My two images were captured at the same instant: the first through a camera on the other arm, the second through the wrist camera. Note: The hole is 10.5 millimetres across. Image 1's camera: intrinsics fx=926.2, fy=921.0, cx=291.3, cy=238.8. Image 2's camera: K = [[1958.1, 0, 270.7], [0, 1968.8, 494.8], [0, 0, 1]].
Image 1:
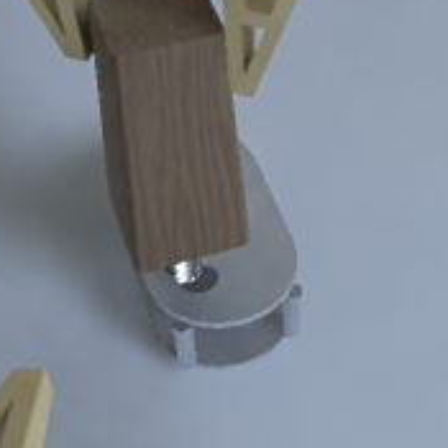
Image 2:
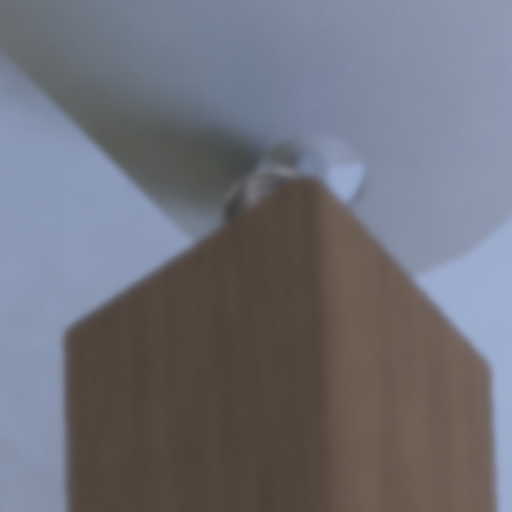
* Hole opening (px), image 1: (198, 276)
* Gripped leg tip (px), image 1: (184, 267)
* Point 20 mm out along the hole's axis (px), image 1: (194, 229)
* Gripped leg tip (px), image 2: (274, 209)
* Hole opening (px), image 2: (310, 181)
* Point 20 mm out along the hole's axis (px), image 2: (317, 311)
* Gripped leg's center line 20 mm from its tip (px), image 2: (279, 343)
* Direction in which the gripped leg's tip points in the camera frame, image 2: [-0.02, -0.69, 0.73]
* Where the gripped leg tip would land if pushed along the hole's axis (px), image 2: (274, 188)
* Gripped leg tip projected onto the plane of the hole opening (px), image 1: (185, 275)

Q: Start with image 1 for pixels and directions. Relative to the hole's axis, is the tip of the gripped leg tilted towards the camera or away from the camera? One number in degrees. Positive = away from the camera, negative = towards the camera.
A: 0

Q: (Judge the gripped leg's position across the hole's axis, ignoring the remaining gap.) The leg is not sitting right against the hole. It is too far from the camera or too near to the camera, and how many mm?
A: Too far from the camera, by 0.8 mm.

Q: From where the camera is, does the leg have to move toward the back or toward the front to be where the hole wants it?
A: front

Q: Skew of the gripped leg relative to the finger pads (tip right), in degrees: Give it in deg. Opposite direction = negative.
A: 0

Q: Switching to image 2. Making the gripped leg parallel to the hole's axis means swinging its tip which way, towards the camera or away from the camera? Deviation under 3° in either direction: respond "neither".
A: neither

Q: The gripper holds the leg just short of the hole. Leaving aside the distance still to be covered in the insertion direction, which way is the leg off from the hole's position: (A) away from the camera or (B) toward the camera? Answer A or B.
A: A

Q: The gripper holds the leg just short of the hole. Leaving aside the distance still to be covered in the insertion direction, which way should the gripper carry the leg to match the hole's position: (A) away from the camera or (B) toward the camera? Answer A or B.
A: B
